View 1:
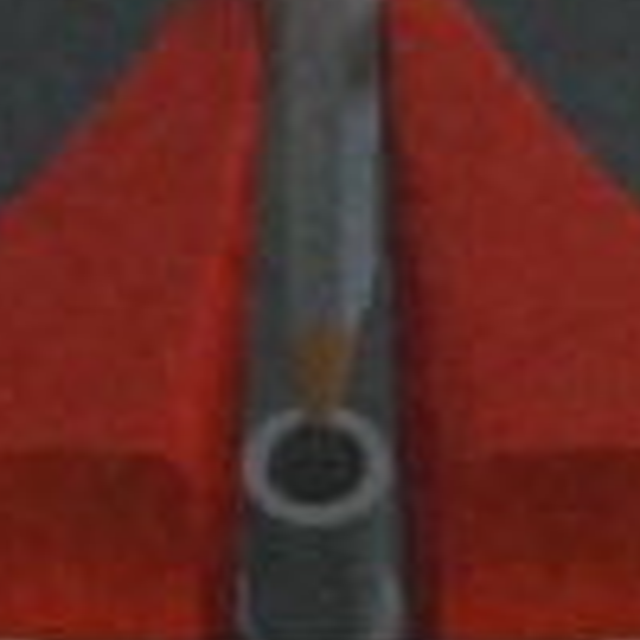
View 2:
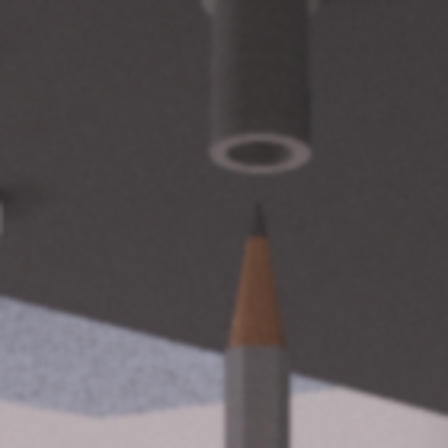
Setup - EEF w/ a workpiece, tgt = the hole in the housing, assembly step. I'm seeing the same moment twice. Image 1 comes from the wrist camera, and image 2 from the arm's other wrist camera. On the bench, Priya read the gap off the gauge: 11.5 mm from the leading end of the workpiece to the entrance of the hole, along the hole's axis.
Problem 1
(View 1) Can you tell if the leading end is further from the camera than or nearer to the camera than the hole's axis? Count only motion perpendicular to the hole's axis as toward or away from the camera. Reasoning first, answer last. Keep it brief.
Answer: View 1: leading end at (319, 451), hole at (316, 463)
View 2: leading end at (258, 204), hole at (260, 154)
Let g be the gap along the axis, d the offset away from view 1's camera, and s the offset to the right in view 1
s ≈ 0.3 mm
In view 1 it looks 1.3 mm out along the axis: 0.58 g + 0.81 d = 1.3
In view 2 it looks 8.1 mm out along the axis: 0.92 g + 0.38 d = 8.1
Solving: g = 11.6 mm, d = -6.7 mm
Answer: Nearer
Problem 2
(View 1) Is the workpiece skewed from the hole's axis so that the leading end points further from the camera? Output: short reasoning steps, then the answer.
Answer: If it were straight, the workpiece would be seen about 36° from end-on
It's seen about 40° from end-on
Its back end leans 40 - 36 = 4° further from the camera, so its leading end points nearer to the camera
Answer: No
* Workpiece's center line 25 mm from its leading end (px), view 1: (319, 290)
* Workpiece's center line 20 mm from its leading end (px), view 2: (257, 325)
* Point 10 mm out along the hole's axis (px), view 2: (260, 209)
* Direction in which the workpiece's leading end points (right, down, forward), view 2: [0.00, -1.00, 0.07]
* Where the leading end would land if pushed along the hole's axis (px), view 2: (258, 138)
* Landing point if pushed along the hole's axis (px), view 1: (319, 511)
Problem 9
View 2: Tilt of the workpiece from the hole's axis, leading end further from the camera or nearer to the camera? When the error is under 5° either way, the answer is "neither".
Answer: neither
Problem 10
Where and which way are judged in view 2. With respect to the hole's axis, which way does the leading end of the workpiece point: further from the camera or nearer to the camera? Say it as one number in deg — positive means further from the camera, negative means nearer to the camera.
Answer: -3
